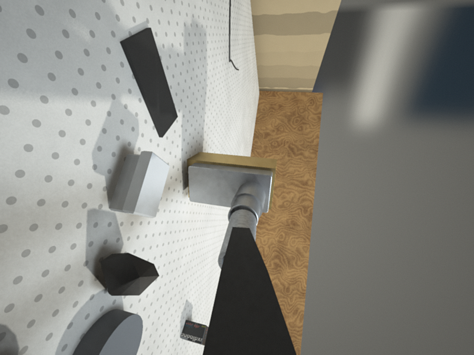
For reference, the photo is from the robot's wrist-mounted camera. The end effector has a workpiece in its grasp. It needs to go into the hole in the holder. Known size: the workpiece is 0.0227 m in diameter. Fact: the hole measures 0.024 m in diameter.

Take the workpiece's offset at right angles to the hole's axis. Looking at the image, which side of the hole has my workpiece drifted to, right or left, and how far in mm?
Right, 1.3 mm
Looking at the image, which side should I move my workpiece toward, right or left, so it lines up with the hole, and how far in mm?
Left, 1.3 mm
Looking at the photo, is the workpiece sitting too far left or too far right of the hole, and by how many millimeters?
Too far right, 1.3 mm
